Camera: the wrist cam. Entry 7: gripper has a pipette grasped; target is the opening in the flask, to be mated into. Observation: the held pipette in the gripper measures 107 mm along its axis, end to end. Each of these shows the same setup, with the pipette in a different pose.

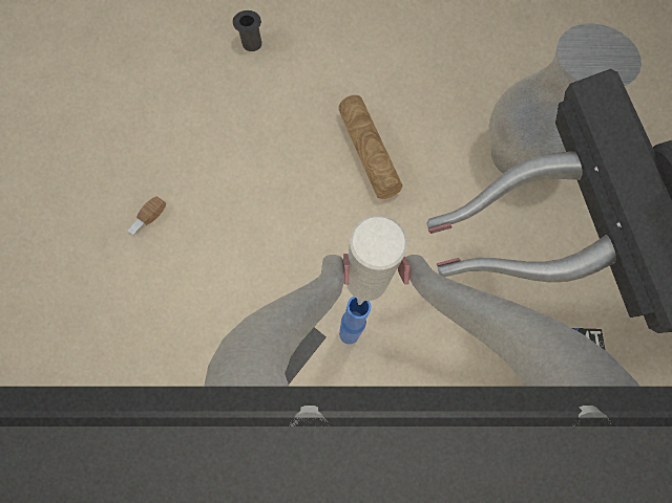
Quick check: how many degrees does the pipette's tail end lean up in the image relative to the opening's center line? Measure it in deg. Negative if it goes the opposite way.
0

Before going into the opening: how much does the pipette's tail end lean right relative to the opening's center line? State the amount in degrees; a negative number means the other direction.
0
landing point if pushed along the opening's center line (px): (358, 306)

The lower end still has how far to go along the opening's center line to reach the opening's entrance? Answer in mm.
Unclear from nearly end-on: roughly 0 to 14 mm. A look from the side would help.

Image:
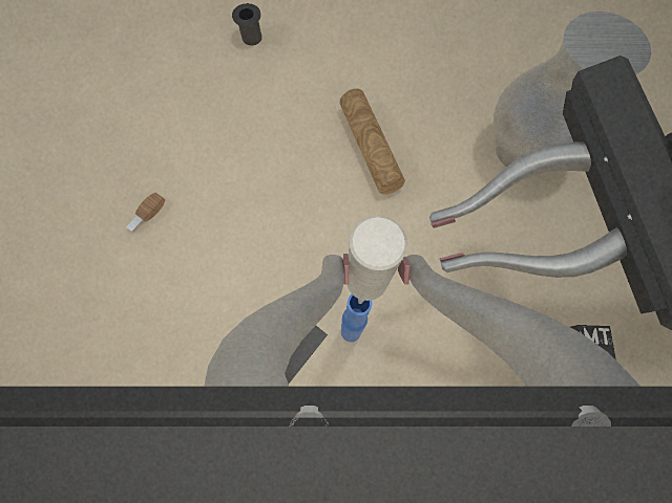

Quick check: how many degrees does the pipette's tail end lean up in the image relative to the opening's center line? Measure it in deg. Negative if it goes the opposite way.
0

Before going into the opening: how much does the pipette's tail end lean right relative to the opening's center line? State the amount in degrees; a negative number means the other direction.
0
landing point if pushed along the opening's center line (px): (360, 303)

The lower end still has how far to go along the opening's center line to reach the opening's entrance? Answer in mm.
Unclear from nearly end-on: roughly 0 to 6 mm. A look from the side would help.

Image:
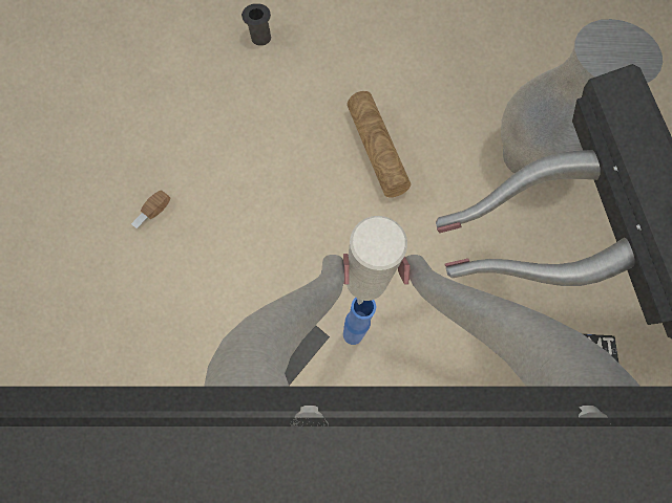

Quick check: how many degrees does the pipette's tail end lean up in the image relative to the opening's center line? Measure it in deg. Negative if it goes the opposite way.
0

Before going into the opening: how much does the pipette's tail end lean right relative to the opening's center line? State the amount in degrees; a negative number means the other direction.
0
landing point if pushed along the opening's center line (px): (359, 303)

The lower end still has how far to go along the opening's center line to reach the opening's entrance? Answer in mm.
Unclear from nearly end-on: roughly 0 to 6 mm. A look from the side would help.

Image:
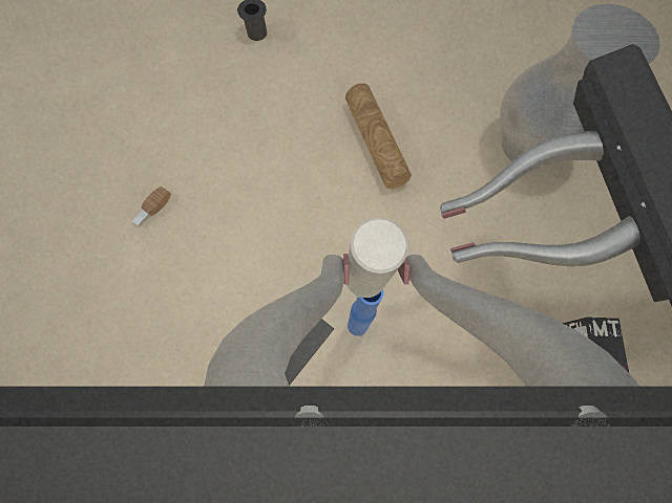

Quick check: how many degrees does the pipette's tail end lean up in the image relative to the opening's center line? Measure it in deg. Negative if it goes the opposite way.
-3

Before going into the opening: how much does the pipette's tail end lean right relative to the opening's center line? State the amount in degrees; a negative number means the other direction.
+1
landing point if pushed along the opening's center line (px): (357, 296)

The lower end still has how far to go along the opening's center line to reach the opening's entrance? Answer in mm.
Unclear from nearly end-on: roughly 0 to 4 mm. A look from the side would help.

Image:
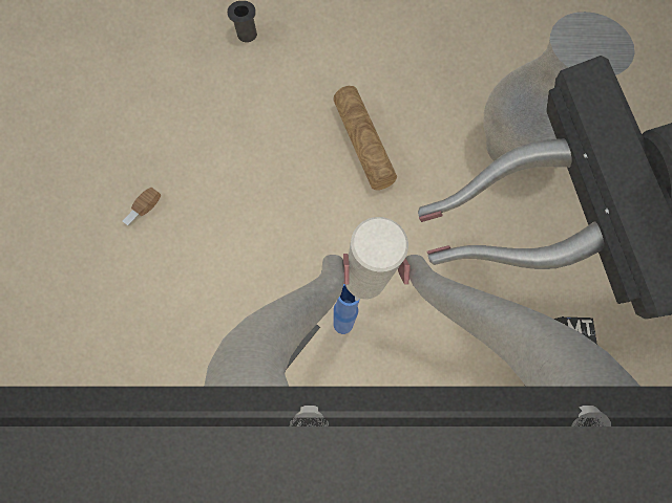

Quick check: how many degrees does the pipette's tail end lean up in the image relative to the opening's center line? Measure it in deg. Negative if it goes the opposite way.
-1

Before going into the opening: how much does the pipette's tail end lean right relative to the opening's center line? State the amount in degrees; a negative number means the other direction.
+1
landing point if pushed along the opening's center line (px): (355, 301)

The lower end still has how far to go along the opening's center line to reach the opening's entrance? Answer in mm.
Unclear from nearly end-on: roughly 0 to 12 mm. A look from the side would help.

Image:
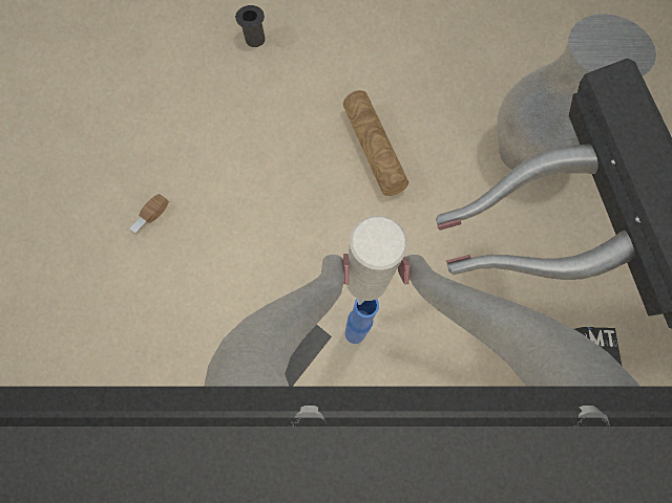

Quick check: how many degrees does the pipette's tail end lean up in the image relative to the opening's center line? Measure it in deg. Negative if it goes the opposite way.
0

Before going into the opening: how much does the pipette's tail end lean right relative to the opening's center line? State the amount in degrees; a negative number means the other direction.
0
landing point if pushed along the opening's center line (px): (359, 304)

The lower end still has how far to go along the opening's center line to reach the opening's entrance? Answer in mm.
Unclear from nearly end-on: roughly 0 to 6 mm. A look from the side would help.

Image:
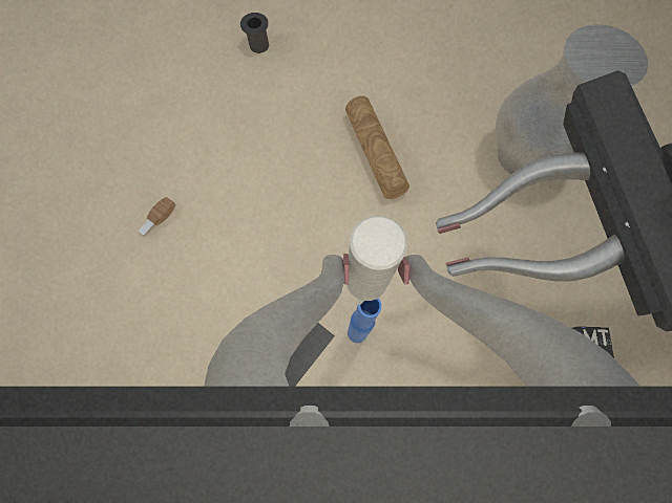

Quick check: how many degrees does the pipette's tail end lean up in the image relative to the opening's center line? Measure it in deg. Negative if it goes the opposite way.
0

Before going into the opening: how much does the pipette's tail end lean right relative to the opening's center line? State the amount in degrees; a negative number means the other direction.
0
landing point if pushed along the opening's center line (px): (358, 307)

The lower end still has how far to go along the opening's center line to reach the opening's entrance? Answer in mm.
Unclear from nearly end-on: roughly 0 to 17 mm. A look from the side would help.

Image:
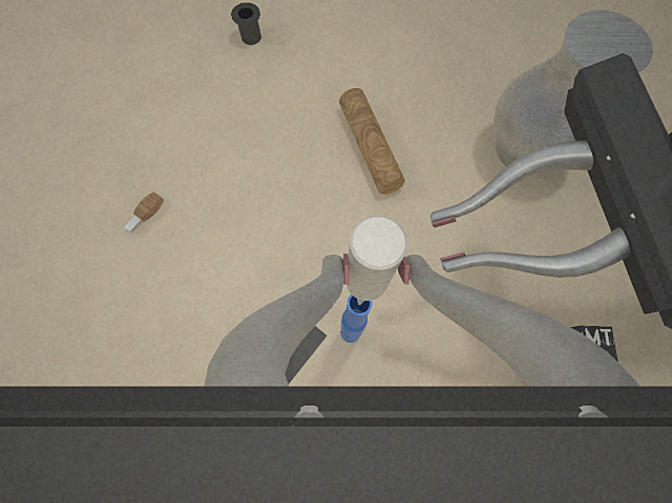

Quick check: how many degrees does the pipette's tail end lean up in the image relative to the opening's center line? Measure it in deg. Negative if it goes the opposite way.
0

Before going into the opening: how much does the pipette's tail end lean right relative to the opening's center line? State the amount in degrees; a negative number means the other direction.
0
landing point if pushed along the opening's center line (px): (359, 303)

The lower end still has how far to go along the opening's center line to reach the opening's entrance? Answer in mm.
Unclear from nearly end-on: roughly 0 to 3 mm. A look from the side would help.
